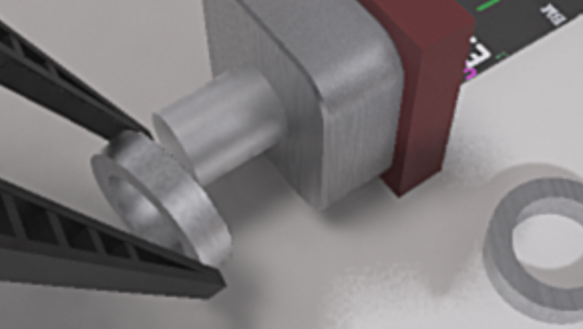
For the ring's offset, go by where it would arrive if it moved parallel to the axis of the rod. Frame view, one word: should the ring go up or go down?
up
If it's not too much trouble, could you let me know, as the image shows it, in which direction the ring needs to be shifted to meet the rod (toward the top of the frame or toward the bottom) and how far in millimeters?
Toward the top of the frame, 7 mm
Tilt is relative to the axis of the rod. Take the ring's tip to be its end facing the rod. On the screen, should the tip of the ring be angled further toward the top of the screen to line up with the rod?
No
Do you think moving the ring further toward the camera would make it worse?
Yes
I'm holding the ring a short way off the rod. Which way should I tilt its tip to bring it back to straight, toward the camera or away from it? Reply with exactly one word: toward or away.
toward
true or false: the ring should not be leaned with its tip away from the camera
true
